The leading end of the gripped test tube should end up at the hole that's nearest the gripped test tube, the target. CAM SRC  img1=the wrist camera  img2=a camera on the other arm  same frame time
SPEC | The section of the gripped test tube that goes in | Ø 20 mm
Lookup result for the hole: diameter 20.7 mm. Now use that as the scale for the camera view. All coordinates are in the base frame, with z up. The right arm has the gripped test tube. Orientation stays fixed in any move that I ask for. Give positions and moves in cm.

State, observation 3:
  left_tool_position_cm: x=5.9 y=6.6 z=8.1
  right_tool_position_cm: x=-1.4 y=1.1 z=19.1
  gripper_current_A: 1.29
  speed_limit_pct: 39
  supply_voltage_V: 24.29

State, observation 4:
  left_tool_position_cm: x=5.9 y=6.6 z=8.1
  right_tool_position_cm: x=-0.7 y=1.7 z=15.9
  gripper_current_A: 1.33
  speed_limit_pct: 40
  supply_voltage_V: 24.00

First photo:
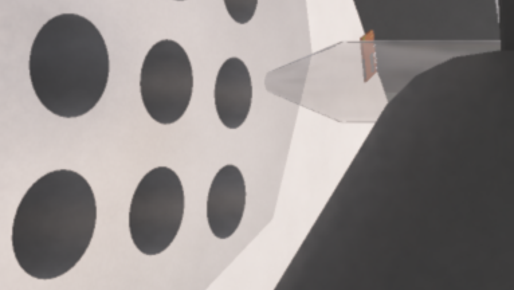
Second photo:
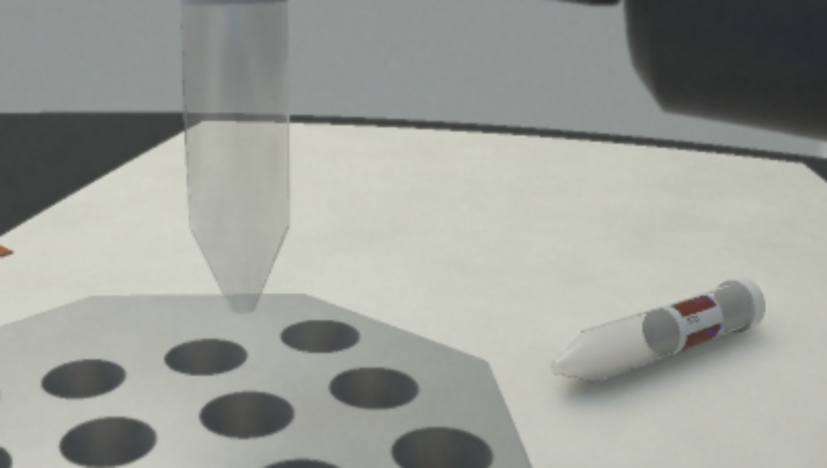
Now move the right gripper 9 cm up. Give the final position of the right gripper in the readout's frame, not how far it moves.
x=-0.7 y=1.7 z=24.9
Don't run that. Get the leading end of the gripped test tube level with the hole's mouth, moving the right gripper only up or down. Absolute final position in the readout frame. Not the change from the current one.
x=-0.7 y=1.7 z=13.4
